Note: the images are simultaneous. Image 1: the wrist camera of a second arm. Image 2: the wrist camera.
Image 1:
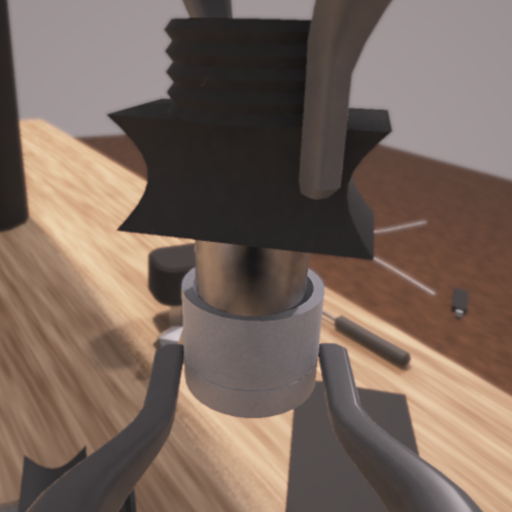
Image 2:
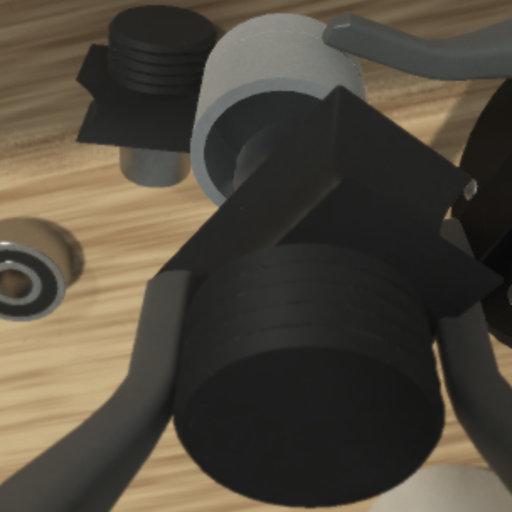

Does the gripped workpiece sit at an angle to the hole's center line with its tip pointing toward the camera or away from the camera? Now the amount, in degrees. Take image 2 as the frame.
0°
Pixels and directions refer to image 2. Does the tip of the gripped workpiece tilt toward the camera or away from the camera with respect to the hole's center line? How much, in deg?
0°
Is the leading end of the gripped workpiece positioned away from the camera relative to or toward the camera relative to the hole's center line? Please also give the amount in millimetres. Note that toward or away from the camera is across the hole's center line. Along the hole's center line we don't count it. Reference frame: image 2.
away, 2 mm
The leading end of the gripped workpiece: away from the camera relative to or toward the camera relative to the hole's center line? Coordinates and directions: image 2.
away
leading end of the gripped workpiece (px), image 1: (250, 289)
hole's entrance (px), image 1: (253, 283)
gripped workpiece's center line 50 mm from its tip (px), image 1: (259, 24)
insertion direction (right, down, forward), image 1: [-0.02, 0.91, 0.41]
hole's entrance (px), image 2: (281, 157)
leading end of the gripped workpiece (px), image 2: (303, 171)
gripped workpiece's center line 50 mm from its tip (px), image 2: (308, 429)
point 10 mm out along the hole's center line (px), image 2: (281, 194)
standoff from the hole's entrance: 1 mm
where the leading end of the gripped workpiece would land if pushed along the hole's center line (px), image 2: (302, 168)
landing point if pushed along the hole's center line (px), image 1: (250, 292)
